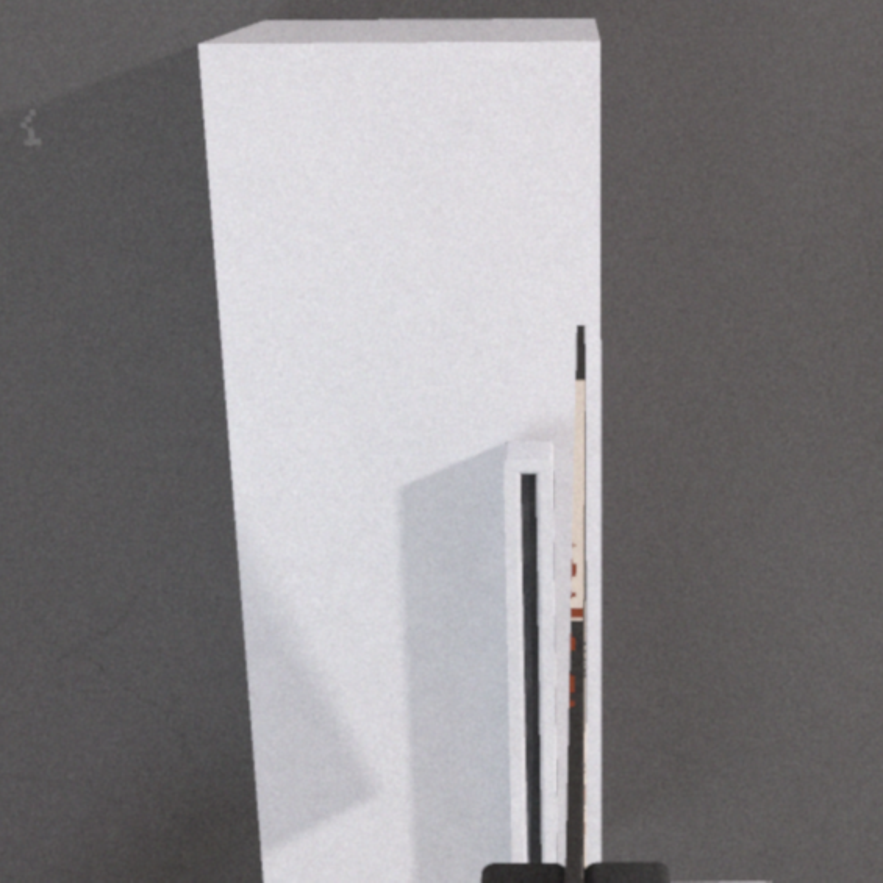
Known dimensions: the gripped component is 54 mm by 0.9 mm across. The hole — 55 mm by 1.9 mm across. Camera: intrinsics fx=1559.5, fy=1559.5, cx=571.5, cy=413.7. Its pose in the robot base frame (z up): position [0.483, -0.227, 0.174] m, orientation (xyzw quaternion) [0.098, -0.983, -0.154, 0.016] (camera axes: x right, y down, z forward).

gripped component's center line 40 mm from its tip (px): (579, 814)
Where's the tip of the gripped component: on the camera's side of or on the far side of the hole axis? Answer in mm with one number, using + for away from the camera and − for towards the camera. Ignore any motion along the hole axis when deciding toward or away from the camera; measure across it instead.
-22.5
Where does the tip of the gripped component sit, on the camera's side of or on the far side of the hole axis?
camera's side
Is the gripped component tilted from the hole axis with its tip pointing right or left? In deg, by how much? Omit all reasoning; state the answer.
right, 1°
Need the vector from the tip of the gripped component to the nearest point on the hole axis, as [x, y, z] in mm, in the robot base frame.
[1.3, 23.1, 0.0]
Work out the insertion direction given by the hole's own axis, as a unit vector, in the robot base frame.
[0.00, 0.00, -1.00]
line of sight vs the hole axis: 28°
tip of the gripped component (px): (582, 555)
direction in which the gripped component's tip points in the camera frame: [0.01, -0.46, 0.89]
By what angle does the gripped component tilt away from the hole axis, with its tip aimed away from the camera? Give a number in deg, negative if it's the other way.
-10
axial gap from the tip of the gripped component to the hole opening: 11.0 mm
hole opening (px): (531, 694)
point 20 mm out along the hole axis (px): (527, 784)
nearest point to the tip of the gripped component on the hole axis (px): (529, 741)
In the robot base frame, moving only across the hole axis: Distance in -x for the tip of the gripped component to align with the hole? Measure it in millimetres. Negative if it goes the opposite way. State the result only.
-1.3
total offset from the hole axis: 23.1 mm
